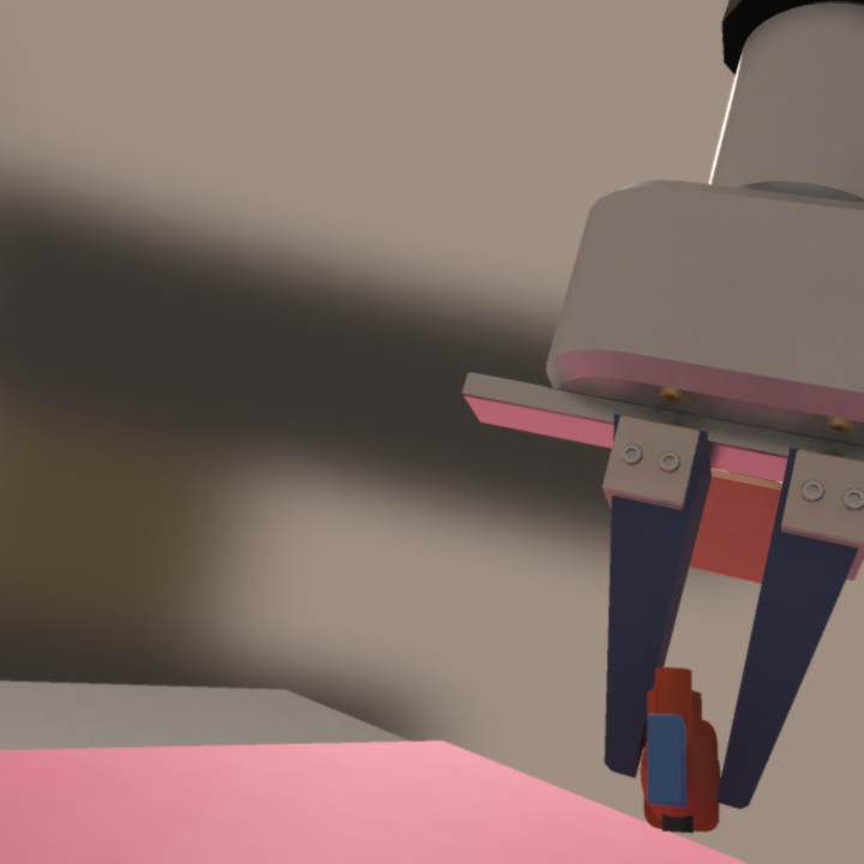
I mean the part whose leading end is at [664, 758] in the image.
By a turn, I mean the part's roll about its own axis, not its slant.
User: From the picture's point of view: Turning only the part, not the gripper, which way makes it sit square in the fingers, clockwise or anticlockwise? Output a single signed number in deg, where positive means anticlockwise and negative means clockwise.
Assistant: -13
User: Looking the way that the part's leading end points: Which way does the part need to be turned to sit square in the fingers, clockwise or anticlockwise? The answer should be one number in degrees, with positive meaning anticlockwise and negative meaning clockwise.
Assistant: 13
